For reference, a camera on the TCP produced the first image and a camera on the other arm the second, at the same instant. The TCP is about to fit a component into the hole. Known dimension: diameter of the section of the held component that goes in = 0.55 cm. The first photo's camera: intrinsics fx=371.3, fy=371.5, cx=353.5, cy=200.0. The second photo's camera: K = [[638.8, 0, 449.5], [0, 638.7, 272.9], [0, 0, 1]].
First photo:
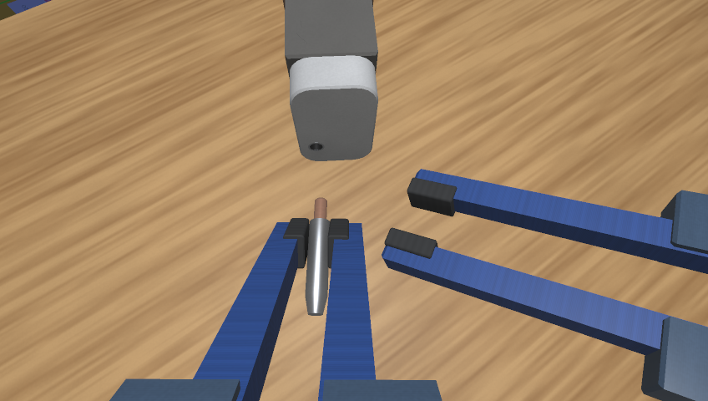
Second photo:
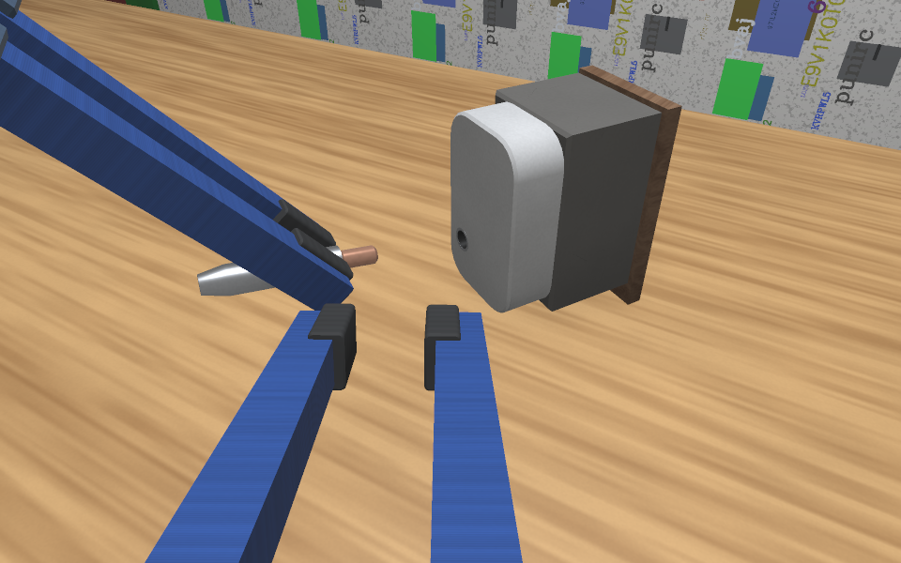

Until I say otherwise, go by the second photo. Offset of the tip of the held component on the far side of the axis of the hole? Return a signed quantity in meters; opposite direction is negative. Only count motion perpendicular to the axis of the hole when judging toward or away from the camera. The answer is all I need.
-0.0046
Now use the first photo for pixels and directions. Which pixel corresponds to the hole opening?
[316, 146]
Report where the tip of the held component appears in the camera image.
[321, 199]
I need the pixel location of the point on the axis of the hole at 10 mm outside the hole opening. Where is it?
[316, 165]
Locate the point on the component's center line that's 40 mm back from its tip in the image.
[316, 290]
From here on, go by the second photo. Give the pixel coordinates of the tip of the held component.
[375, 253]
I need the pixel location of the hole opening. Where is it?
[462, 239]
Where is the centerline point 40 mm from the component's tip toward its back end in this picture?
[234, 278]
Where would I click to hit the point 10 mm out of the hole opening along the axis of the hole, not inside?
[434, 248]
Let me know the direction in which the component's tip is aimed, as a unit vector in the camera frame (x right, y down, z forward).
[0.91, -0.18, 0.38]
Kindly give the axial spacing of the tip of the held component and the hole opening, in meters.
0.0300 m
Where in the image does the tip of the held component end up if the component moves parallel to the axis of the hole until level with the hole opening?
[464, 227]
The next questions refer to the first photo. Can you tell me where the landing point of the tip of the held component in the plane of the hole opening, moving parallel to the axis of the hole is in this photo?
[318, 140]
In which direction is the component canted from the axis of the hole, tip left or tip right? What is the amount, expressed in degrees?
right, 4°
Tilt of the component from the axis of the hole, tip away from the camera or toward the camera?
away
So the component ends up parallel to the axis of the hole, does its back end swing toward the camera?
no
